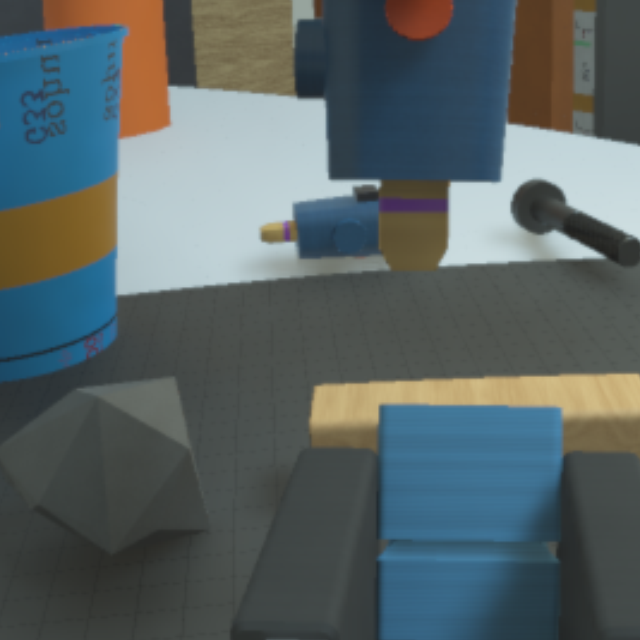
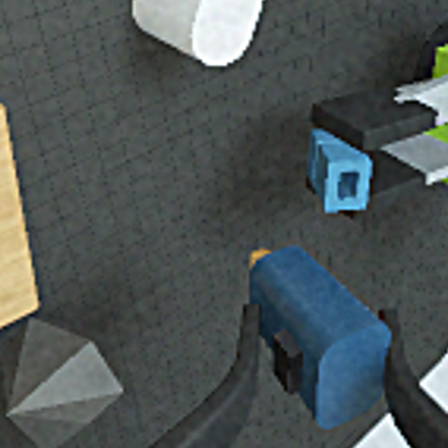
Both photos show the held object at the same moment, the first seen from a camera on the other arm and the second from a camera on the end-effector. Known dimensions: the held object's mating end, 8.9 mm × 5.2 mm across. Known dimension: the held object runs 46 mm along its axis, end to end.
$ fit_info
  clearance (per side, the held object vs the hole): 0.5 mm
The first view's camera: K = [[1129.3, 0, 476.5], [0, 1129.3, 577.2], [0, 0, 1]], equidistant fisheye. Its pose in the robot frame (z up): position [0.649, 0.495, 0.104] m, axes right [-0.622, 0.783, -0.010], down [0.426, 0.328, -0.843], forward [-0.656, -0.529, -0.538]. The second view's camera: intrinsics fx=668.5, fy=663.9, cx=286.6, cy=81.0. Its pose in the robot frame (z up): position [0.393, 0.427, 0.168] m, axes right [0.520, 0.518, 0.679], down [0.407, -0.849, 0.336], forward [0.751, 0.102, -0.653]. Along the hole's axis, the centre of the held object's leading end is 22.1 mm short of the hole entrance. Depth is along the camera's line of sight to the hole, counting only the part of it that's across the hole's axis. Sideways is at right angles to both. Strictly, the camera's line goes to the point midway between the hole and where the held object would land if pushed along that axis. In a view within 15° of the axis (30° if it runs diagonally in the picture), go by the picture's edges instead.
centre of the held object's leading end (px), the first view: (413, 269)
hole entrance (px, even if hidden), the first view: (470, 412)
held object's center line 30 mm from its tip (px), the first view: (418, 41)
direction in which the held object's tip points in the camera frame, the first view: [-0.03, 0.94, 0.33]
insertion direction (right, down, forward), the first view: [-0.02, 1.00, 0.04]
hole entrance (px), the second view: (347, 186)
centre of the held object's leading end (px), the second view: (256, 259)
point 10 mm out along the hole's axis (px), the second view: (358, 203)
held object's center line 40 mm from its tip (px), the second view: (339, 359)
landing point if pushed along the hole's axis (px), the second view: (243, 214)
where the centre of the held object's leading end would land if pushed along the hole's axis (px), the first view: (409, 438)

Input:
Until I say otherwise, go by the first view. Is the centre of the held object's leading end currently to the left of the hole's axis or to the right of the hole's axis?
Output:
left

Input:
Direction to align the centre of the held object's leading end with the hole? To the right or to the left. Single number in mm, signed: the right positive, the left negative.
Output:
+6.7

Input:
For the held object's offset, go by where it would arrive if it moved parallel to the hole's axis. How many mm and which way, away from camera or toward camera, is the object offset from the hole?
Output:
32.4 mm away from the camera.

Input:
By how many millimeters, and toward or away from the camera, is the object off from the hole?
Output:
32.4 mm away from the camera.

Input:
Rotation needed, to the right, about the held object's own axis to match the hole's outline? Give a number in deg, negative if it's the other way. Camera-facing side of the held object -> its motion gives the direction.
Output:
-3

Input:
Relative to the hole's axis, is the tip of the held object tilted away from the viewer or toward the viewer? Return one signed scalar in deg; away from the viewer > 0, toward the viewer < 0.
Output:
+17

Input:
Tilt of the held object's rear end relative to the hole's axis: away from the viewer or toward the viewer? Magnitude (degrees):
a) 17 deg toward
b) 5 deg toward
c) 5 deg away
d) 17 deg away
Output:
a
